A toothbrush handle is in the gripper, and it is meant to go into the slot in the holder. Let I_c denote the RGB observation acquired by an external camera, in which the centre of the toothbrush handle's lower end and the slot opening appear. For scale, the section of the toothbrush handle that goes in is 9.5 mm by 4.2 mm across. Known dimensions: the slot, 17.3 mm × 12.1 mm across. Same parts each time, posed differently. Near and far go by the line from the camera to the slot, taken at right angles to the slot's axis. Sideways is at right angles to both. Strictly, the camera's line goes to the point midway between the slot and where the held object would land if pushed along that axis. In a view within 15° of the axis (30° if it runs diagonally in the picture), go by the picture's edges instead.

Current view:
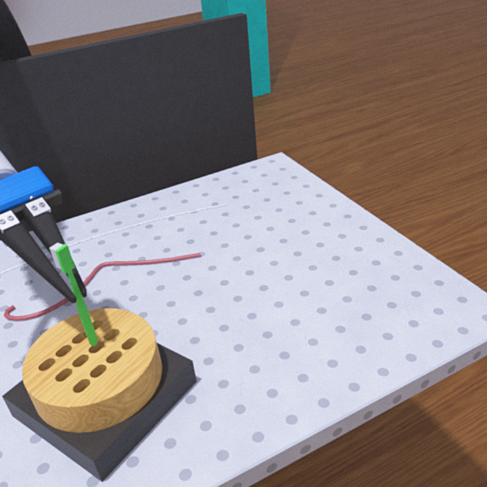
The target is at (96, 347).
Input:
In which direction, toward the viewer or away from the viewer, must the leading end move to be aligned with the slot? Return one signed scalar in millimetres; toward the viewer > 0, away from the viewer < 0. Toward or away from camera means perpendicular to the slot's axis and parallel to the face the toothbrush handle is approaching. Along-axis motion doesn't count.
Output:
1.6
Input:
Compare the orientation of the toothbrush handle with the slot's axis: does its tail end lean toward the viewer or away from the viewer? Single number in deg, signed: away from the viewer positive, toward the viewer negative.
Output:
0
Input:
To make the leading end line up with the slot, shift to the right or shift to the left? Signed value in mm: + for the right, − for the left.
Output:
0.9
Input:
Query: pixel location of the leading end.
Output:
(94, 344)

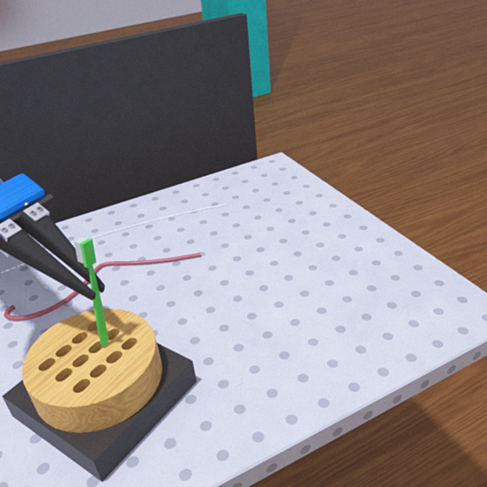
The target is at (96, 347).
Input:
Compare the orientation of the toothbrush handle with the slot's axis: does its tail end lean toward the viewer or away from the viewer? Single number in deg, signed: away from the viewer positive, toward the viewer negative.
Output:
4
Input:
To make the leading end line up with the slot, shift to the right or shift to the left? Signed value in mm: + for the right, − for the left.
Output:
-8.3
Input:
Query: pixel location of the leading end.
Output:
(105, 345)

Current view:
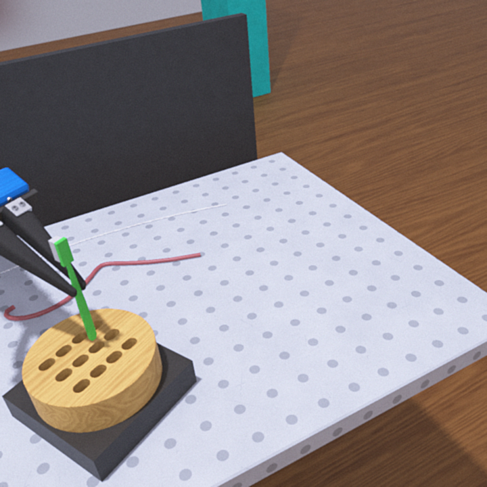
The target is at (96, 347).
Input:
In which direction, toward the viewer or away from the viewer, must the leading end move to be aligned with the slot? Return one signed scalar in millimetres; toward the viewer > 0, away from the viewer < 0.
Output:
0.0
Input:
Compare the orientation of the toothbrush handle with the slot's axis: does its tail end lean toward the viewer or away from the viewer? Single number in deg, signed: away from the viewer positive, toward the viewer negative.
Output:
0
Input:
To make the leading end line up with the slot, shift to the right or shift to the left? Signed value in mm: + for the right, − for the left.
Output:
0.0
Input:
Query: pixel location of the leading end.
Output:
(93, 339)

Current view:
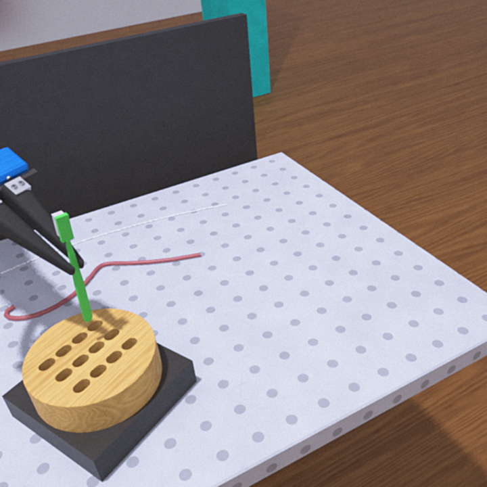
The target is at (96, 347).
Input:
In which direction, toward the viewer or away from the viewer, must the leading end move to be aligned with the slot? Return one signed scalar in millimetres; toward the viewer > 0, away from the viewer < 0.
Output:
10.4
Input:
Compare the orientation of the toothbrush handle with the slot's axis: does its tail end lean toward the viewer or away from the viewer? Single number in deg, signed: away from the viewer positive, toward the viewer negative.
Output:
2
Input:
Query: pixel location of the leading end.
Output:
(88, 320)
